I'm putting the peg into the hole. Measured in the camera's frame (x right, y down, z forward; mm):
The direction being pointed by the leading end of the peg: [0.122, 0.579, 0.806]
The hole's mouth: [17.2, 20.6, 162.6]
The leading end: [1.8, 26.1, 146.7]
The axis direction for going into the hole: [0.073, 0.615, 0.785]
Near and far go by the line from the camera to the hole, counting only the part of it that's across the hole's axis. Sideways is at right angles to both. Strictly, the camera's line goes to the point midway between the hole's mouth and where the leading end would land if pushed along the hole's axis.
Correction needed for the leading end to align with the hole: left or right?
right

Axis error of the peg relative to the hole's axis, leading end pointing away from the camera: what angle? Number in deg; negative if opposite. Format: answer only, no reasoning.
2

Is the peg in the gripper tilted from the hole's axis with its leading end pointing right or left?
right

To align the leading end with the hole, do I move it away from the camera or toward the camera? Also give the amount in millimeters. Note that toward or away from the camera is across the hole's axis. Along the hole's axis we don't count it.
away, 14.1 mm
